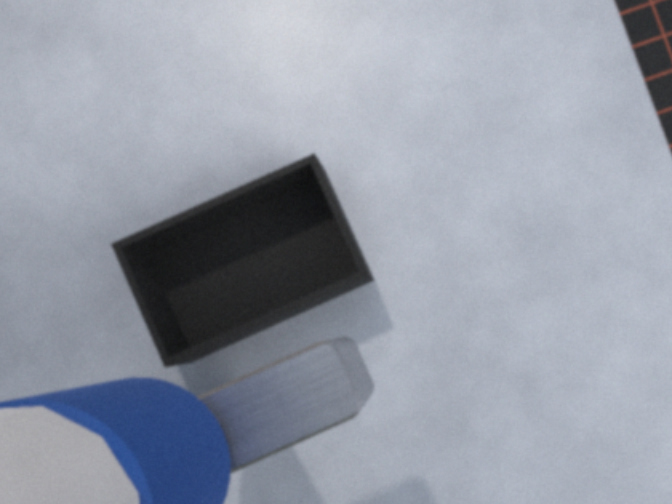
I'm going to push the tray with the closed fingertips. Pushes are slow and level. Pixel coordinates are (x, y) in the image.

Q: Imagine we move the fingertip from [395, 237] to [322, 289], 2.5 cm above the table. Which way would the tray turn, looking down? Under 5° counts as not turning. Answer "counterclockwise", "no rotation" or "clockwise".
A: clockwise
